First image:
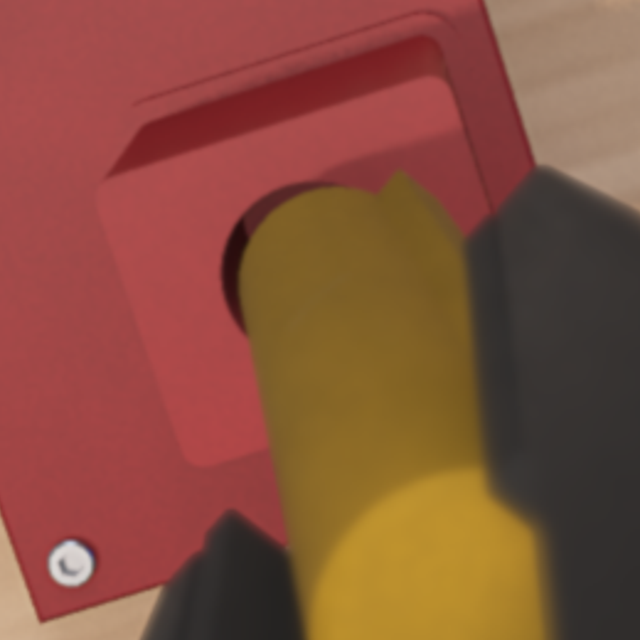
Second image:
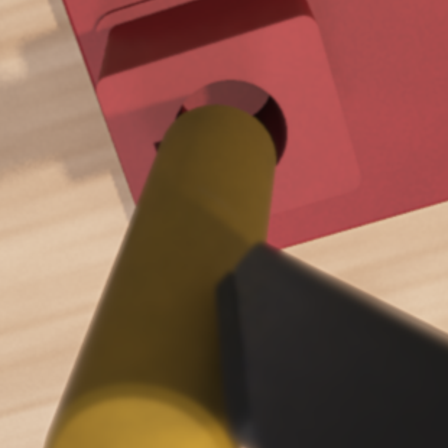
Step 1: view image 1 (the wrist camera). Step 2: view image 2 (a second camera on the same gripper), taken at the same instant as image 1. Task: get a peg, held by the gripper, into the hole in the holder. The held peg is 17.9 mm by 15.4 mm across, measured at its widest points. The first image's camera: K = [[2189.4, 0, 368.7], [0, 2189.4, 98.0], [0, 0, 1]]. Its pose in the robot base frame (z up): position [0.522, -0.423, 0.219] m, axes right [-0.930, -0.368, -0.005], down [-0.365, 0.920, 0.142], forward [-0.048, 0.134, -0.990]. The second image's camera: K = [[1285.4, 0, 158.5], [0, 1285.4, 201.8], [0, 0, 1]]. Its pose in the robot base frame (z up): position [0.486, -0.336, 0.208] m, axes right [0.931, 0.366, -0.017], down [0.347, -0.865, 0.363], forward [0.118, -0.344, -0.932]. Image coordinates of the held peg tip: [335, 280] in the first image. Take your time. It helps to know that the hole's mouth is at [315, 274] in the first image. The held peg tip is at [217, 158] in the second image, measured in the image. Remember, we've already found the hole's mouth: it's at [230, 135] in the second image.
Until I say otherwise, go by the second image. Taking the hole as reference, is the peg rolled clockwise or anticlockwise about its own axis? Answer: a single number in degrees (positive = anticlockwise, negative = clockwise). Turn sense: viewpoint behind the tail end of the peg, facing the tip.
32

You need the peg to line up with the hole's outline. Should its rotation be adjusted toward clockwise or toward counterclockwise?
It should be adjusted toward clockwise.

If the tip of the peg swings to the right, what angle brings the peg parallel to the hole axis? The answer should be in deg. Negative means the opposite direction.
-6

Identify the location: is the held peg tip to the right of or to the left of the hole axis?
Left

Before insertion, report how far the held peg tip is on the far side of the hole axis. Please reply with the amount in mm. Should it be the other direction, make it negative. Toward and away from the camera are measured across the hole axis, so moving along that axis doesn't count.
0.8
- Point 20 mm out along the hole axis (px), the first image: [307, 334]
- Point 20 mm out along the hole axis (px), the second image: [235, 187]
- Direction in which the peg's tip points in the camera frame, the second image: [0.13, -0.36, 0.92]
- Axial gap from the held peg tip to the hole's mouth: 6.8 mm
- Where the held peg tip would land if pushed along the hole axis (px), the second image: [216, 142]
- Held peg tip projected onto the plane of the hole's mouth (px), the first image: [337, 262]

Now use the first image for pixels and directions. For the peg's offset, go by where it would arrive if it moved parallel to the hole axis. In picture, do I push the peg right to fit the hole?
No
